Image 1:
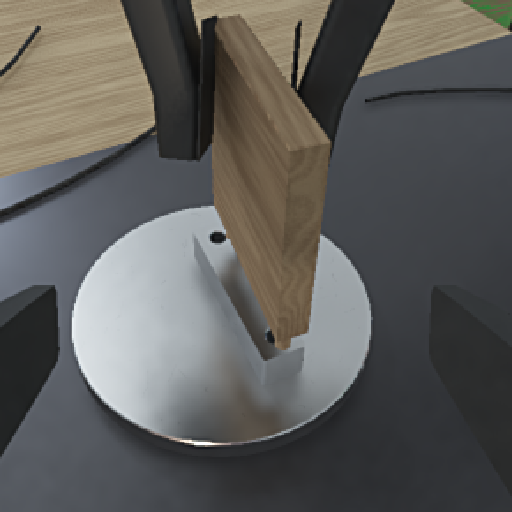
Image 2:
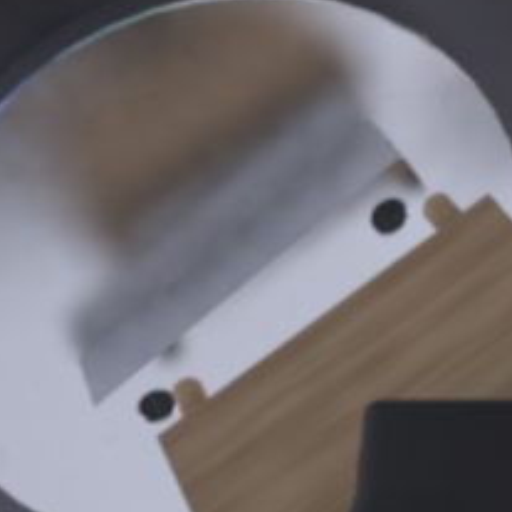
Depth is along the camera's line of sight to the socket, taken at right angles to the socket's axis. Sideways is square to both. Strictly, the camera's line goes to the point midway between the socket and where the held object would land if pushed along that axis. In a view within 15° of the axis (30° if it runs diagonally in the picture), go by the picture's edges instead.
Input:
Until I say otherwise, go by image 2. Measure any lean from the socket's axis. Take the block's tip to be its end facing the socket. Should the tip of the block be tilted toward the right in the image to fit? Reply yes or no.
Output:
yes
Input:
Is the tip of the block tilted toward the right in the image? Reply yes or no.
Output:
no
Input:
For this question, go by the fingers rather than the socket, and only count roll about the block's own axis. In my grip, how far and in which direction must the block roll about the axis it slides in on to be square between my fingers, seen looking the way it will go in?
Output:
27° clockwise
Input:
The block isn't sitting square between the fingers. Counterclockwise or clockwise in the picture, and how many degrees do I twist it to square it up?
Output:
Clockwise, 27°
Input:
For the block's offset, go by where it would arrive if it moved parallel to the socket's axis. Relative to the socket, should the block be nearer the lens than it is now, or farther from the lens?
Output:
Farther
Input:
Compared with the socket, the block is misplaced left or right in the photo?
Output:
Right
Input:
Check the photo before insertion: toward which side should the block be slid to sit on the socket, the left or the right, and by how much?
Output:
The left, 6.0 mm
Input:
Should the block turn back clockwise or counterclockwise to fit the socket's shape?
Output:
counterclockwise
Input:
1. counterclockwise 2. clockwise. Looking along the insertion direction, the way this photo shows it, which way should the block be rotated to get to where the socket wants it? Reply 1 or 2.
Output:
1
